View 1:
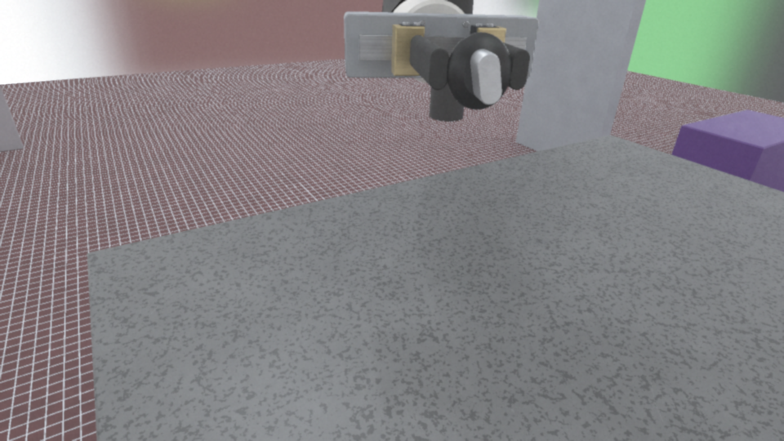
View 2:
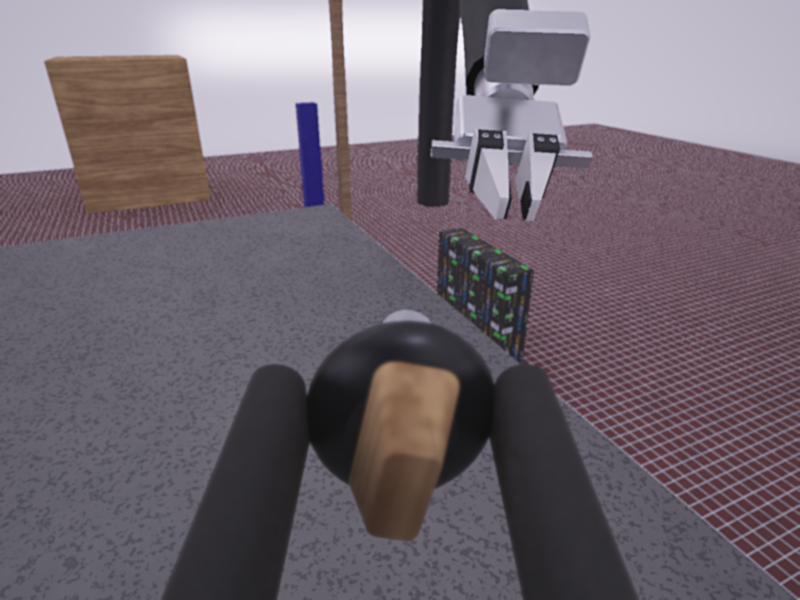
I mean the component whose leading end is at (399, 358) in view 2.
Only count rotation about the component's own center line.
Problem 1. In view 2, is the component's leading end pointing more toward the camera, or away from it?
away
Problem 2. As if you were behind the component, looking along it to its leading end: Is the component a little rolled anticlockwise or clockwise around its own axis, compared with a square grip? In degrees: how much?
12.4° clockwise
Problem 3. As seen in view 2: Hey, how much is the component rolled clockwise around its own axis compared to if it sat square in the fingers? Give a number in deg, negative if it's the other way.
12.4
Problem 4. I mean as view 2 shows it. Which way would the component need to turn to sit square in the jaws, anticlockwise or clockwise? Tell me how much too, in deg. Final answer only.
12.4° anticlockwise
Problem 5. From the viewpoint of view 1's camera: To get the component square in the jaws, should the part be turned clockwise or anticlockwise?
clockwise
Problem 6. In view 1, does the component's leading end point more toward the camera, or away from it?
toward
